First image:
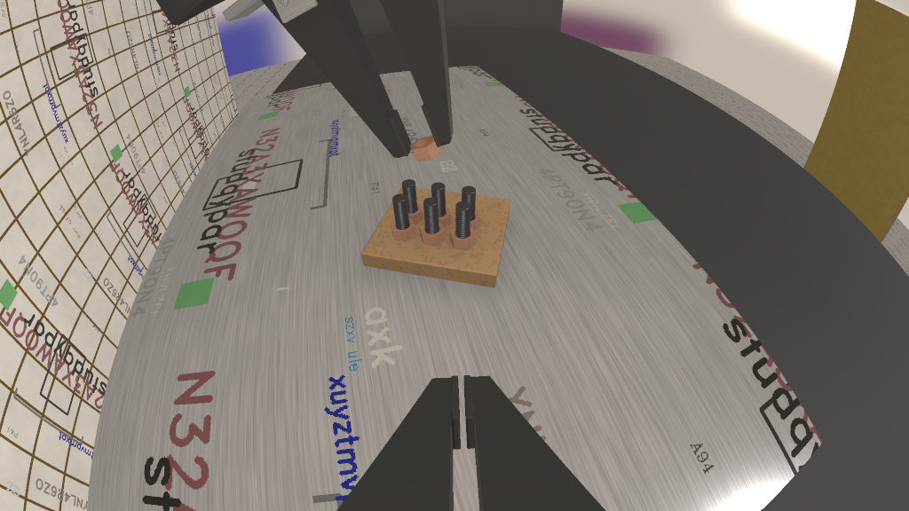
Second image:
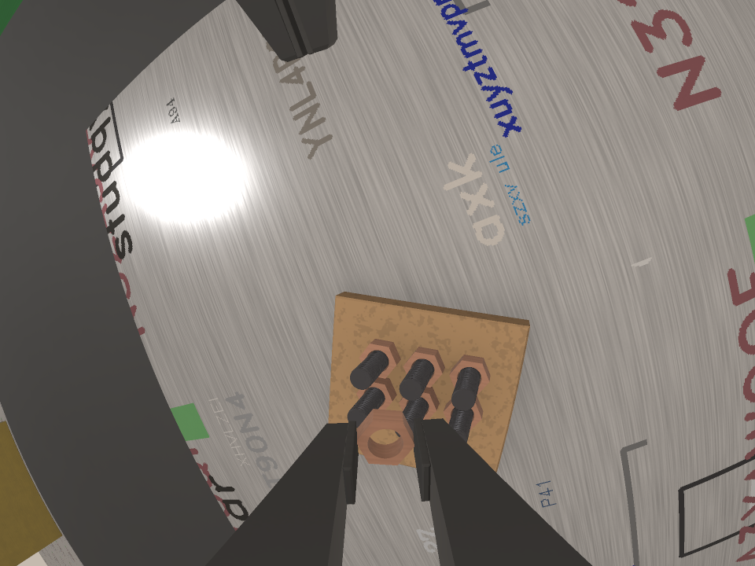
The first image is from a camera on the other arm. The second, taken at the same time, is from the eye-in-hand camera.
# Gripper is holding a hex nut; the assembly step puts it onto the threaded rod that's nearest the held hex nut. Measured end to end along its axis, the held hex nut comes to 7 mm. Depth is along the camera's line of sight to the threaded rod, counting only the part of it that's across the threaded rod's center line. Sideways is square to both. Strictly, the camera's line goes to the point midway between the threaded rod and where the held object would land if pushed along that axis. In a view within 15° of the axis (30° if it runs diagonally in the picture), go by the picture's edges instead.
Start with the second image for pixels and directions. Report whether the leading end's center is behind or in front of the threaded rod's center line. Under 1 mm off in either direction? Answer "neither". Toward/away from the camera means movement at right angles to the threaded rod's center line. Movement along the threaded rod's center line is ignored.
neither
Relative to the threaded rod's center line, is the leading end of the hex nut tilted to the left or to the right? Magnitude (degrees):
17 degrees left
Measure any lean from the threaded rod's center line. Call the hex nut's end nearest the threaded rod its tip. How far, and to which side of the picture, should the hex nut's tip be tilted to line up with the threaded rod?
17° to the right
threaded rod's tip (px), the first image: (430, 201)
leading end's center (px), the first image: (428, 154)
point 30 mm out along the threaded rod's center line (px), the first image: (427, 149)
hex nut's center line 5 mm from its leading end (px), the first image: (424, 145)
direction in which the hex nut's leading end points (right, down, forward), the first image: [0.31, 0.72, 0.62]
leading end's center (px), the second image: (385, 430)
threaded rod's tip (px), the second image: (410, 390)
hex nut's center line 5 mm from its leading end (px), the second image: (385, 440)
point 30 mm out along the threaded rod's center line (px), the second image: (382, 435)
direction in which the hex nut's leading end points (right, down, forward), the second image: [0.00, -0.17, 0.99]
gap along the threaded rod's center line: 27.5 mm
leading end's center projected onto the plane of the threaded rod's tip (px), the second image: (410, 389)
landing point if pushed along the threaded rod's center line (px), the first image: (430, 201)
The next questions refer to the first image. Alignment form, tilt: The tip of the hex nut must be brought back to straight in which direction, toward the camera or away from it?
The tip must be brought back 5° away from the camera.
